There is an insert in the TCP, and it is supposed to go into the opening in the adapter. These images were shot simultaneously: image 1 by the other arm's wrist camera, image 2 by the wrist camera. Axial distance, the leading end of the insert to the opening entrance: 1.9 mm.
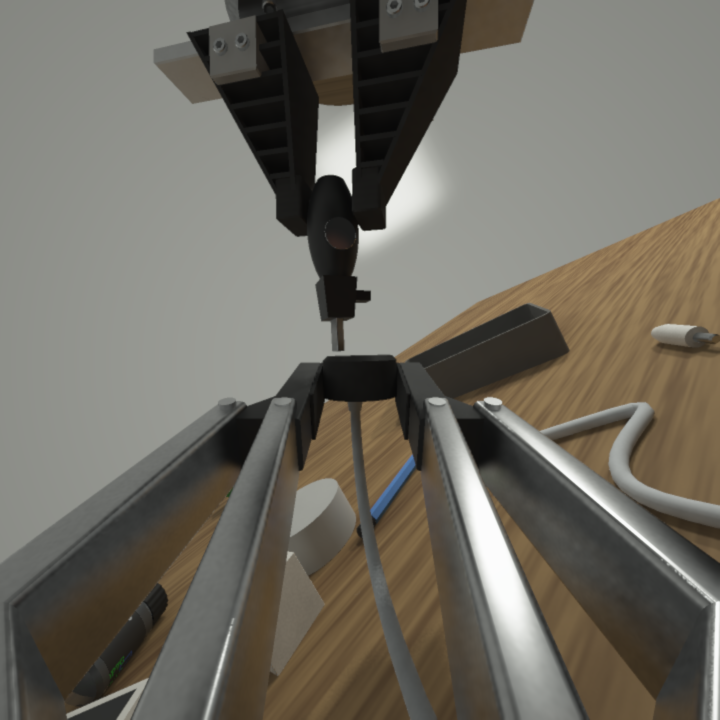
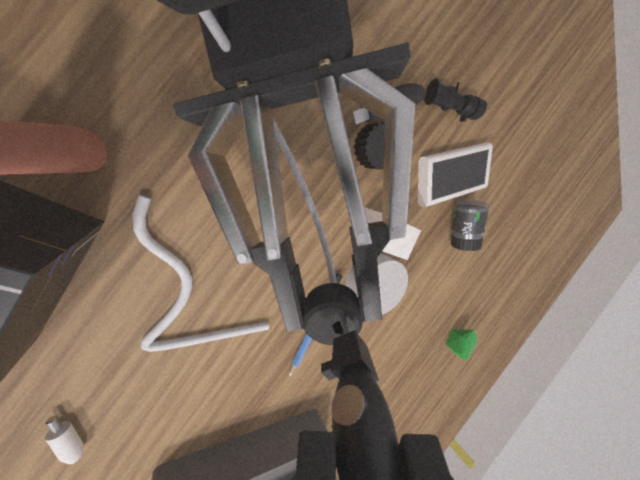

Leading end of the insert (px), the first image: (338, 351)
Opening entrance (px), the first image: (353, 355)
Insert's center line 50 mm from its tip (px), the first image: (332, 217)
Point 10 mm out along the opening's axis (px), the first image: (353, 330)
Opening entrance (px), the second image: (337, 328)
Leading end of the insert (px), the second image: (347, 320)
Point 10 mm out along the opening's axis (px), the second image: (338, 346)
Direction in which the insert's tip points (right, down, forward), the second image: [-0.01, -0.49, 0.87]
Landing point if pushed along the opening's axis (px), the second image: (347, 317)
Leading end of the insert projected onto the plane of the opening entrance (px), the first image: (338, 356)
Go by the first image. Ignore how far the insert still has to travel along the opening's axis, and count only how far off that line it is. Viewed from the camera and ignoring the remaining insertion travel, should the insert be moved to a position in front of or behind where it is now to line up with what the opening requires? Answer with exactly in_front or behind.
behind
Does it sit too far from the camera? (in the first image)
No.
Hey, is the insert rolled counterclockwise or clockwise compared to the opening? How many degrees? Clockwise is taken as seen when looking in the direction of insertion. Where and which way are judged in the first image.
Counterclockwise, 15°
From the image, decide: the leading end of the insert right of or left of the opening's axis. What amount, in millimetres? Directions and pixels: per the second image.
Right, 4.8 mm
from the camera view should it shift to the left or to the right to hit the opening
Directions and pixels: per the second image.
to the left
